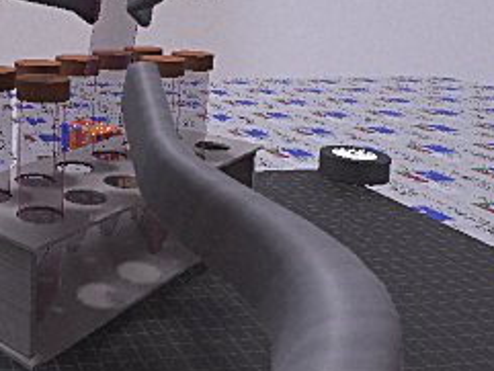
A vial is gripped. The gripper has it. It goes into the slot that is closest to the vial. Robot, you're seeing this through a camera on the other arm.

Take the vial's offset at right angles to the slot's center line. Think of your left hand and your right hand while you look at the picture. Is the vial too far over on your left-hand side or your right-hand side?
It's too far over on the right-hand side.

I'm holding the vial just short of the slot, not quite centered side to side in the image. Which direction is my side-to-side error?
Rightward.

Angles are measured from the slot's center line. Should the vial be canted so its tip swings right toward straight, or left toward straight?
Right
